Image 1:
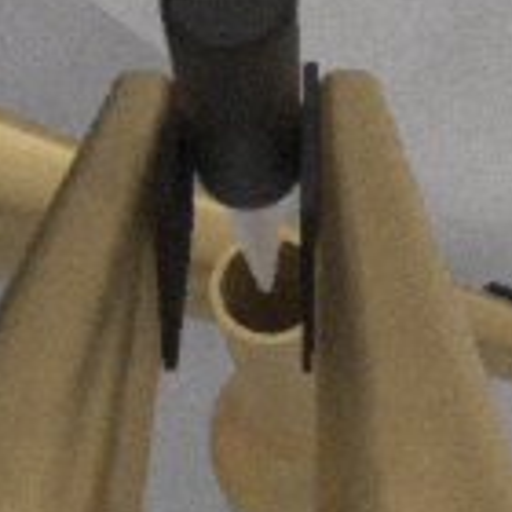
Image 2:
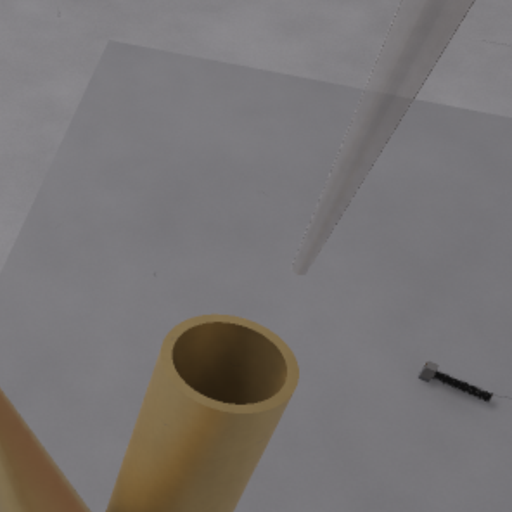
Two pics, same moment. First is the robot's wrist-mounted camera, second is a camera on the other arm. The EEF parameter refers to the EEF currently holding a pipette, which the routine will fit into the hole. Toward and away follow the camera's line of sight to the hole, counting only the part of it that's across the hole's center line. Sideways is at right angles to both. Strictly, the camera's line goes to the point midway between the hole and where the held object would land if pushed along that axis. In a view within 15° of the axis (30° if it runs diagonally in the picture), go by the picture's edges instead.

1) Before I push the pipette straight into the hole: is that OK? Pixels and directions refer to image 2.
No. Swing the pipette's tail end 3 degrees left and 9 degrees towards the camera, pivoting on its tip. Move the pipette 2.8 mm left and 4.0 mm towards the camera. Then guide it straight in.
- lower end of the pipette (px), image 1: (266, 285)
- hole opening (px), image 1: (270, 286)
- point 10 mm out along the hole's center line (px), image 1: (262, 254)
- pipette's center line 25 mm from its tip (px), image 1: (258, 228)
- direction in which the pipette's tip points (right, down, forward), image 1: [0.00, 0.28, 0.96]
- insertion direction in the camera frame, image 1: [0.07, 0.41, 0.91]
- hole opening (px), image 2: (229, 362)
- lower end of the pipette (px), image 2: (298, 270)
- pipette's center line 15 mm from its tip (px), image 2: (361, 146)
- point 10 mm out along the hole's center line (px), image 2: (254, 300)
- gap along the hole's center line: 12.2 mm
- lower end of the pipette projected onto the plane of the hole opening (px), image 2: (264, 347)
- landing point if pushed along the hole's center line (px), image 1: (276, 323)
